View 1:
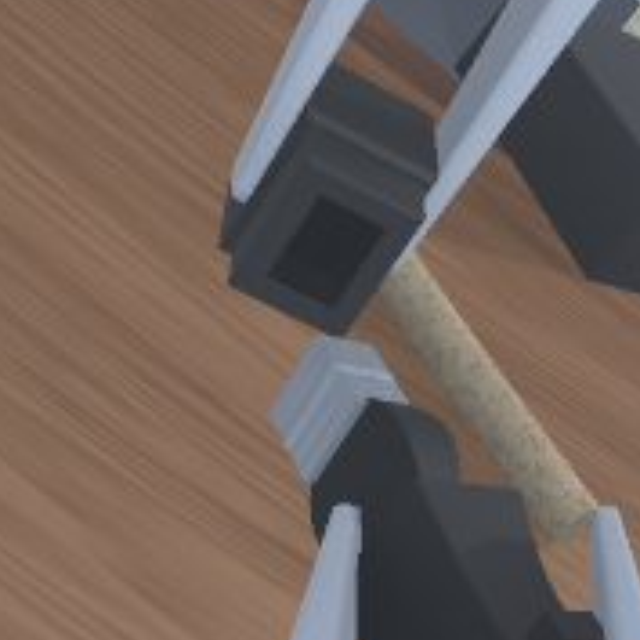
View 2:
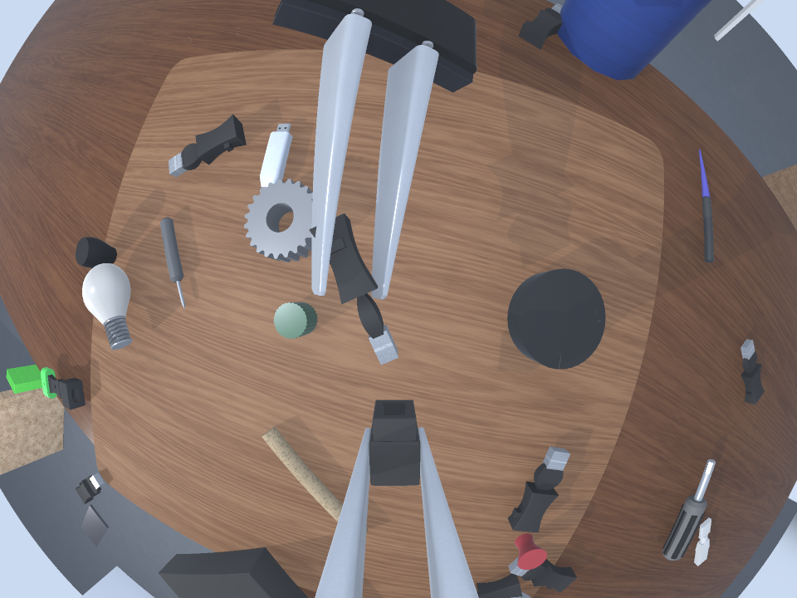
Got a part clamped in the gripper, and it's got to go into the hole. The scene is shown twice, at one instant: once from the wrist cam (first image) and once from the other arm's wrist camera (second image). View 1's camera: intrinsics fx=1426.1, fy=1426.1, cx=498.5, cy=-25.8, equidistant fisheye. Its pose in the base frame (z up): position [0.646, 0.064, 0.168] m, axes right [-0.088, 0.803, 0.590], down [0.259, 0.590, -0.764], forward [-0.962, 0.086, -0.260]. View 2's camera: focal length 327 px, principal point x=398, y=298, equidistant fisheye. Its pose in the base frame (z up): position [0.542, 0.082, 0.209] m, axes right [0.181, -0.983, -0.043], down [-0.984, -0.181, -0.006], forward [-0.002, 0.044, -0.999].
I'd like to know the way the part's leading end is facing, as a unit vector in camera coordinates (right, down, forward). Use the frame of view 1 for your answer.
[-0.45, -0.43, 0.78]
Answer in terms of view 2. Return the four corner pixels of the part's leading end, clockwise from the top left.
x=382, y=356, x=397, y=350, x=398, y=357, x=381, y=364
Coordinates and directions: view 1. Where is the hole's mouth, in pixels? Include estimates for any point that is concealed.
x=325, y=254
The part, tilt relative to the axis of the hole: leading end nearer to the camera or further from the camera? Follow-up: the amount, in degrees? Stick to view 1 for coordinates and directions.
nearer, 8°
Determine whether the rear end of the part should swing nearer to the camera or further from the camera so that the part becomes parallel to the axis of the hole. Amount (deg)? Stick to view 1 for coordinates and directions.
nearer, 8°
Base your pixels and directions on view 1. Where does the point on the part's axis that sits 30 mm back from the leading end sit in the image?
x=439, y=582
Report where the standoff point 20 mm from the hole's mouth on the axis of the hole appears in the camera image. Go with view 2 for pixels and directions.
x=394, y=357
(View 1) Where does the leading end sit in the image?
x=319, y=376
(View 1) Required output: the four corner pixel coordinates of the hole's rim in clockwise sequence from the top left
x=320, y=196, x=385, y=229, x=330, y=310, x=266, y=278
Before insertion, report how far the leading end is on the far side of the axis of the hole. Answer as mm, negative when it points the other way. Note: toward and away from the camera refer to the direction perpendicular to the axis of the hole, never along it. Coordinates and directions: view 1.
3.8
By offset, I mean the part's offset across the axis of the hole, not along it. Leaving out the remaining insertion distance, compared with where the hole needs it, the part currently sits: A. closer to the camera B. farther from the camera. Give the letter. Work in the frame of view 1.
B
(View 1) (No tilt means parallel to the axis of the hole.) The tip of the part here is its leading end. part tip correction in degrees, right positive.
22
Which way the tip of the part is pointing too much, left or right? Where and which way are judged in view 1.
It points too much to the left.
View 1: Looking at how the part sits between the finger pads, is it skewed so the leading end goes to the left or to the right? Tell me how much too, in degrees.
left, 26°
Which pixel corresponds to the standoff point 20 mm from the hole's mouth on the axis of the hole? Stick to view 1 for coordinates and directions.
x=322, y=350
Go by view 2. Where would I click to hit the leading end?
x=389, y=357
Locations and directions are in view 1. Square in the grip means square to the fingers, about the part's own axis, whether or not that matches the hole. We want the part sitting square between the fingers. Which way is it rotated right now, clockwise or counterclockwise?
Right now it's rotated clockwise, by 34°.
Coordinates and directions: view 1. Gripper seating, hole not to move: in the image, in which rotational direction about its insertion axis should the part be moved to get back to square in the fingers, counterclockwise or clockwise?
Counterclockwise
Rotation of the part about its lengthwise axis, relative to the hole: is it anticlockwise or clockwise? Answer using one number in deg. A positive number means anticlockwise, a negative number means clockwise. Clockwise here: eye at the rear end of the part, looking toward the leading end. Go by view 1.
0
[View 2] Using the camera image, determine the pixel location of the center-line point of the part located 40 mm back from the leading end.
x=345, y=259
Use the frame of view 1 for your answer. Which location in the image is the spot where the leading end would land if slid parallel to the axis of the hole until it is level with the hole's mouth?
x=322, y=282
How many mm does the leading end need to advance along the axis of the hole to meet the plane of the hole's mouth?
19.4 mm
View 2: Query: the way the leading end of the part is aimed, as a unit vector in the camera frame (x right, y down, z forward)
[0.40, 0.91, 0.11]
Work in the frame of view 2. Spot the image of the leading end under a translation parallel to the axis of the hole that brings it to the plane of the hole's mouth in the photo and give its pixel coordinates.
x=390, y=405
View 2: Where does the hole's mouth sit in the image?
x=394, y=408
